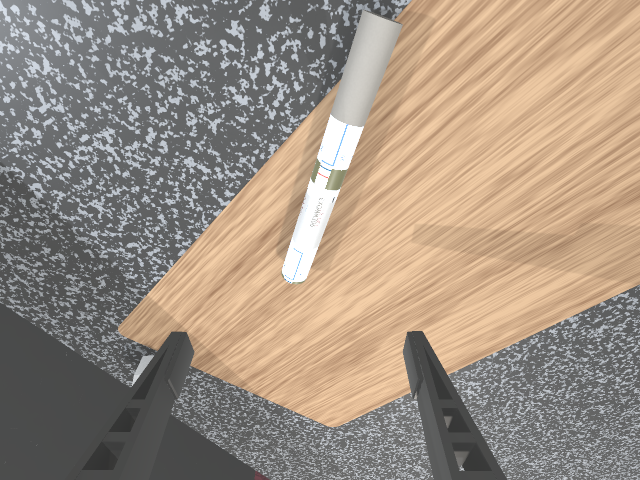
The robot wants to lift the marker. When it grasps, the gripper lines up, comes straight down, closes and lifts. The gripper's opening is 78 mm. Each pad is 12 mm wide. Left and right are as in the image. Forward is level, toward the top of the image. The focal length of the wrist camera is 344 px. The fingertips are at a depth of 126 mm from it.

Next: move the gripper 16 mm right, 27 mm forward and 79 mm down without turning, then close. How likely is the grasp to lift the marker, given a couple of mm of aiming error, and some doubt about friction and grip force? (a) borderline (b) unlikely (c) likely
a
